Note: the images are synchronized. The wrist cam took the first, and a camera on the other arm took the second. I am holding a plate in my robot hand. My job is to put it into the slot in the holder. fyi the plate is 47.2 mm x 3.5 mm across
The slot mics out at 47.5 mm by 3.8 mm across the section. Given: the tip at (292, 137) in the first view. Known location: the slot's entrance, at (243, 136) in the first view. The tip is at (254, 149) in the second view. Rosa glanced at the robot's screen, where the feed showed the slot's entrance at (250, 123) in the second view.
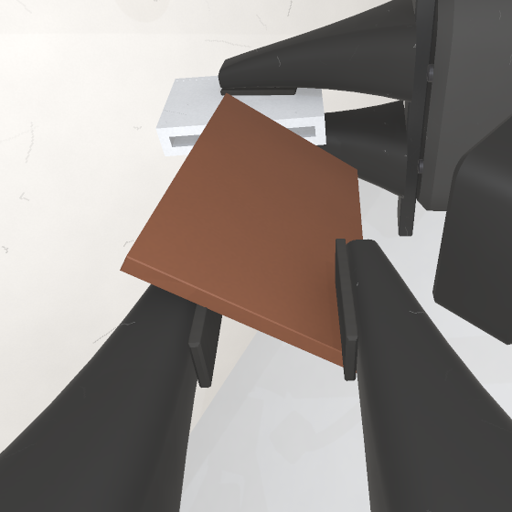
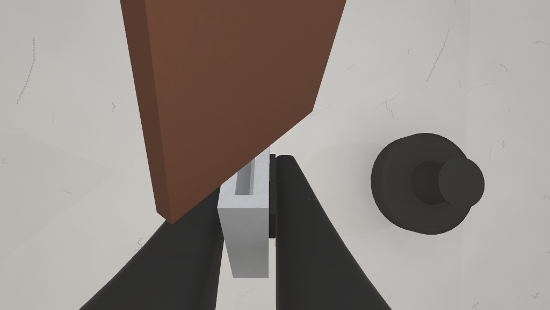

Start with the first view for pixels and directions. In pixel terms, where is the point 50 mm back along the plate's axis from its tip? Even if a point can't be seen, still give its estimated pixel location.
(275, 220)

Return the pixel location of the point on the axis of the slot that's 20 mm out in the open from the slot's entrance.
(238, 171)

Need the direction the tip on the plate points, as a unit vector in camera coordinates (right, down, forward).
[0.01, -0.57, 0.82]

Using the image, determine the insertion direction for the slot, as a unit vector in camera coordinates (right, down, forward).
[-0.06, -0.69, 0.72]

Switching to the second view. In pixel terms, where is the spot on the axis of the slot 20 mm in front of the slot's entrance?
(245, 53)

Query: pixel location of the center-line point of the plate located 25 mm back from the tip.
(273, 30)

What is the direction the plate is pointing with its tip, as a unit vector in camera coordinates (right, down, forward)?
[-0.17, 0.74, 0.65]

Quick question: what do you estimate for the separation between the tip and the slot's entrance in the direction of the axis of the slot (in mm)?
6 mm

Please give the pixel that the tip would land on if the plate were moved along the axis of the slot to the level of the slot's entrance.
(255, 168)

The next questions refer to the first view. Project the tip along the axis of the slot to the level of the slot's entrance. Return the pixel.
(292, 127)

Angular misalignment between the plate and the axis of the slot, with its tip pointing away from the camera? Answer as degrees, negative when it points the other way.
8

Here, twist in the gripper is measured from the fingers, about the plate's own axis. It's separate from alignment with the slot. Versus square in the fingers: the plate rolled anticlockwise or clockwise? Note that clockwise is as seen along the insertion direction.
clockwise

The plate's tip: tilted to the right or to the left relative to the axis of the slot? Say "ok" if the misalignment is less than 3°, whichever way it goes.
right

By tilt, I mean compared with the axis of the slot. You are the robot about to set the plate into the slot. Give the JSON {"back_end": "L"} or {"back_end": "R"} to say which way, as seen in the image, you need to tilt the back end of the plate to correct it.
{"back_end": "R"}

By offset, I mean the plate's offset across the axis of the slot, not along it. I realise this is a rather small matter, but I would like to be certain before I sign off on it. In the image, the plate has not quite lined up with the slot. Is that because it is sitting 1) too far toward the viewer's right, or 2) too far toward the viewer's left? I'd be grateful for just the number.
1

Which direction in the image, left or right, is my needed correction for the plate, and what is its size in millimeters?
Left, 16 mm

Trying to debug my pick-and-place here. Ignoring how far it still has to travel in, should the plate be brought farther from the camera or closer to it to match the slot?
Farther

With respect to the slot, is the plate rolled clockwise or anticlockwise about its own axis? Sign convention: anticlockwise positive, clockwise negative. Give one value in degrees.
-35

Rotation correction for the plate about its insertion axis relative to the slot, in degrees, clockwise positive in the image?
-35
